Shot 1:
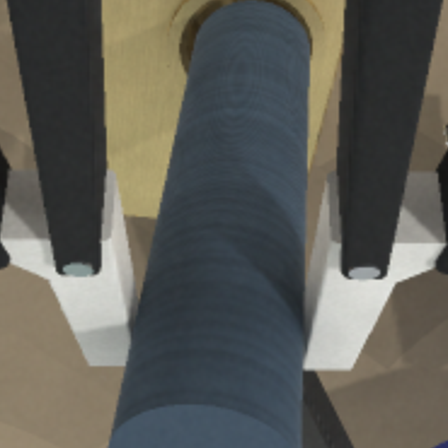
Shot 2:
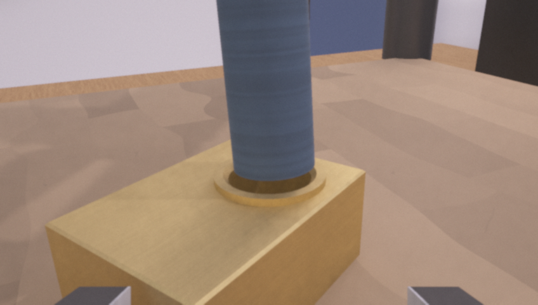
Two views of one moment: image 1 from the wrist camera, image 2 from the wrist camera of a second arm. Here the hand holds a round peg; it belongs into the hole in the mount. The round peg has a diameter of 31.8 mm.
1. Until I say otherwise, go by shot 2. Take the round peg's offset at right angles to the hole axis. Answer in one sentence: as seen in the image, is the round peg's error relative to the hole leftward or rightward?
Its error is rightward.
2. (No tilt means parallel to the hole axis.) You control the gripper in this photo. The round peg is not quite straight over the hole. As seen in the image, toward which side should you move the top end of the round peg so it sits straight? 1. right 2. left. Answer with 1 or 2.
1
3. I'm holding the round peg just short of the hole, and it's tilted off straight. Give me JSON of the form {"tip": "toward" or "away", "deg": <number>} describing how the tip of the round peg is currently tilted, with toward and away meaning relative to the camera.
{"tip": "toward", "deg": 3.6}
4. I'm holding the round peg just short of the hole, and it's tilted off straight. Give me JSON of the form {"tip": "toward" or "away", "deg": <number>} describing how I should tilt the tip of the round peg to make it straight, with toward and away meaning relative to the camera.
{"tip": "away", "deg": 3.6}
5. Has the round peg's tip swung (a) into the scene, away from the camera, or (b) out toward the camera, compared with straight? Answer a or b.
b
